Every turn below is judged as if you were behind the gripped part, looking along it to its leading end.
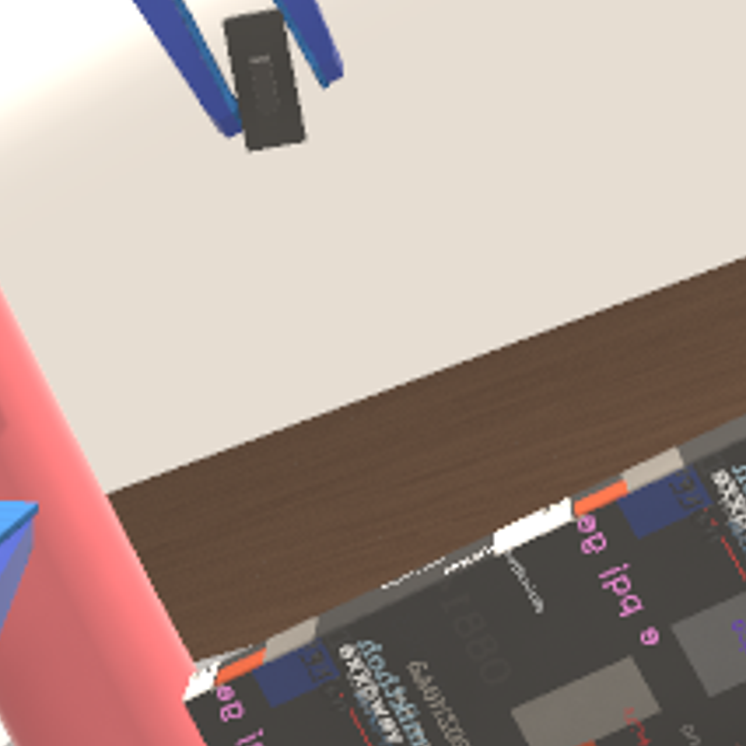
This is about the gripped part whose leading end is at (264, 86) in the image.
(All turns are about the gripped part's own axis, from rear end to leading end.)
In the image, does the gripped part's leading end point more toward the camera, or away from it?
toward
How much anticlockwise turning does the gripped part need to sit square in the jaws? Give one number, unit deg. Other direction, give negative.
-18
